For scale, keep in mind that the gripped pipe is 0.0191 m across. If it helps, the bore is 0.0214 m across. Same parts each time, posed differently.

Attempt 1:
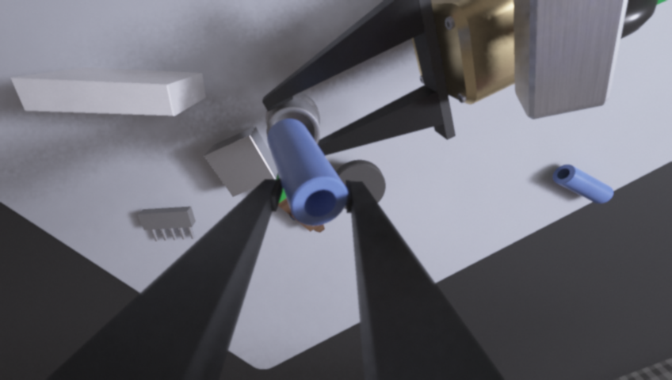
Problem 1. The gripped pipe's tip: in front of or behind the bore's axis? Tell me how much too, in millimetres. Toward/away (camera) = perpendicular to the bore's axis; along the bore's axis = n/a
2.2 mm in front

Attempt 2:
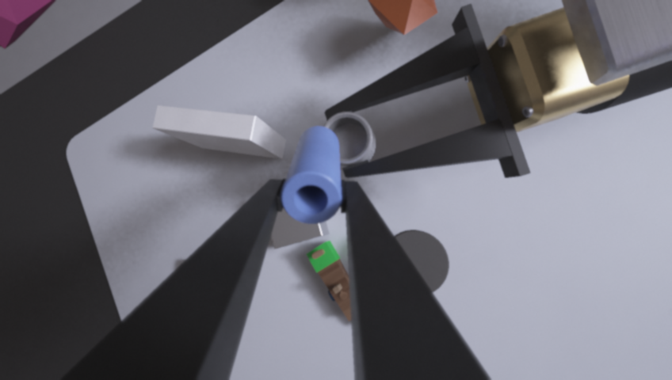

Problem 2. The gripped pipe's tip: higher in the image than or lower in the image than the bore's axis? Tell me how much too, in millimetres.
5.6 mm lower

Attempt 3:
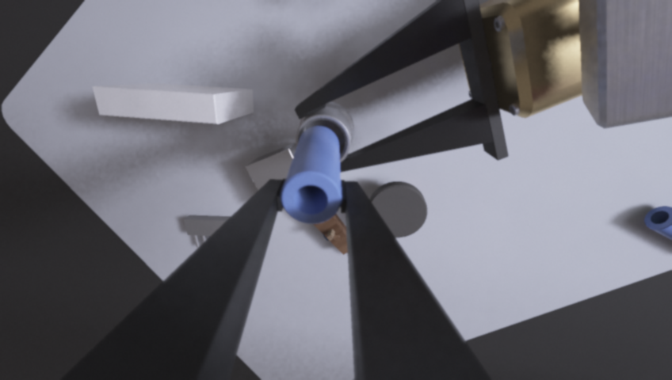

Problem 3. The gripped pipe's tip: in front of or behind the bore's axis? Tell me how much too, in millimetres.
1.4 mm behind

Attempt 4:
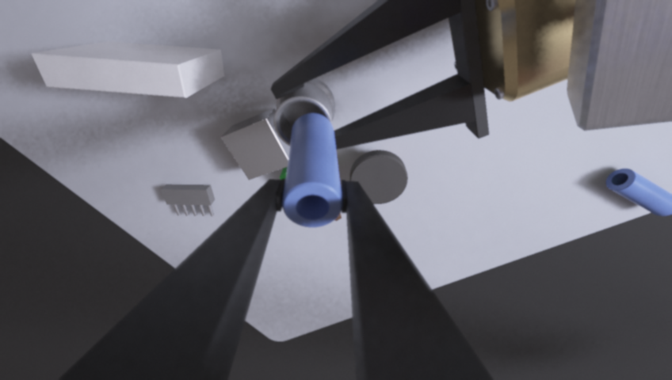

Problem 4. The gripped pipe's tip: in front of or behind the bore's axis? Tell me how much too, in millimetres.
2.3 mm behind
